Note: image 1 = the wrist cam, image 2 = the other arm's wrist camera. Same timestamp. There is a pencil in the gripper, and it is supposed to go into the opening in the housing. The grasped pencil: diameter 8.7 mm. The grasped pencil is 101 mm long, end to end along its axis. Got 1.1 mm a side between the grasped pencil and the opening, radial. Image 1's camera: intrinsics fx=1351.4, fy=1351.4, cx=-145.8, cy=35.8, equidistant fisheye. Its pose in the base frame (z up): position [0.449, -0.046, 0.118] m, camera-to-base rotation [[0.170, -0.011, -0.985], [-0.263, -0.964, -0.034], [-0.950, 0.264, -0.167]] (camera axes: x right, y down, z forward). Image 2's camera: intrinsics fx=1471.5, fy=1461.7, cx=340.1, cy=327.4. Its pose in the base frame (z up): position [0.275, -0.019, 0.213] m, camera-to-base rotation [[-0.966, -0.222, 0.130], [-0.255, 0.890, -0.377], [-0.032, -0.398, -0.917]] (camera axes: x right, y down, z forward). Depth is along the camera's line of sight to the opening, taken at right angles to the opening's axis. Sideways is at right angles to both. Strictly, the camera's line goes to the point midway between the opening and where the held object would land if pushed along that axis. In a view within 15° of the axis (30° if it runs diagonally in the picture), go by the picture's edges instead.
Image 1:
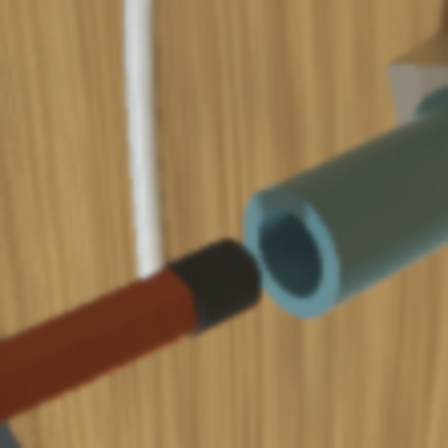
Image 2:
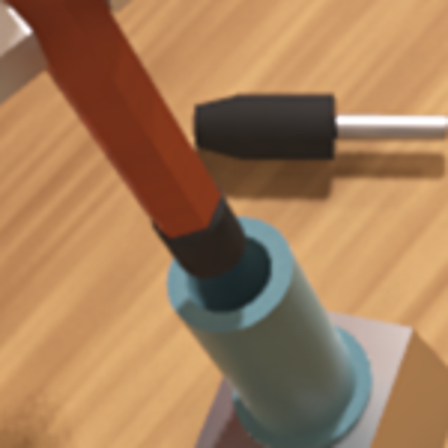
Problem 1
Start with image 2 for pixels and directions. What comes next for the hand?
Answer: It's lined up and straight, so push it straight in.
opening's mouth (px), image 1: (289, 253)
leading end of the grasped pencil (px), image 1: (243, 270)
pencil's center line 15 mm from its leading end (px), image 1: (137, 320)
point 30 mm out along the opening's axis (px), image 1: (78, 355)
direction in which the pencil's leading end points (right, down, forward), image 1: [0.88, -0.27, 0.39]
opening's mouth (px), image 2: (229, 273)
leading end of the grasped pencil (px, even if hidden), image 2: (213, 250)
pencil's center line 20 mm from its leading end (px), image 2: (152, 156)
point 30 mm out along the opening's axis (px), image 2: (137, 133)
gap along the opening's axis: 7 mm
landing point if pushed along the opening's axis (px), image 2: (231, 277)
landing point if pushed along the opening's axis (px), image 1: (285, 249)
